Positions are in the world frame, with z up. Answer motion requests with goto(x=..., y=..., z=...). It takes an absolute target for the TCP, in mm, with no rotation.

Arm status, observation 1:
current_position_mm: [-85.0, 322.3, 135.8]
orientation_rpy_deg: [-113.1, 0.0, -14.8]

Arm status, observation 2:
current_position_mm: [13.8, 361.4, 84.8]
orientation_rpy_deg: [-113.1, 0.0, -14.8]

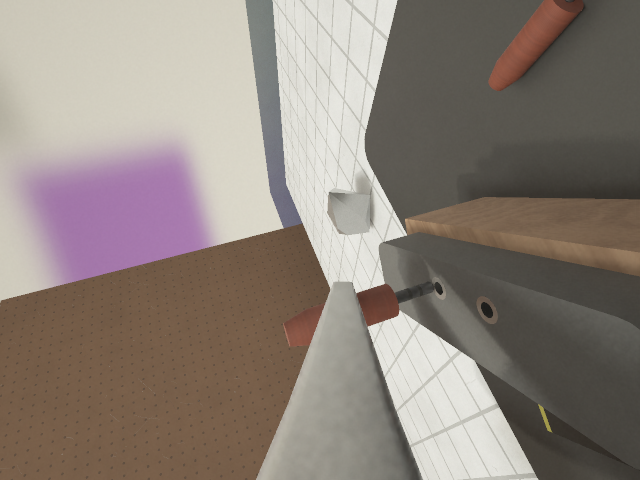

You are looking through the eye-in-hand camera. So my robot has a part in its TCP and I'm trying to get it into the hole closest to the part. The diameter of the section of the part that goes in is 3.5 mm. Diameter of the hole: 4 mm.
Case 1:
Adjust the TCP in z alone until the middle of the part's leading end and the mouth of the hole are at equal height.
goto(x=13.8, y=361.4, z=84.6)
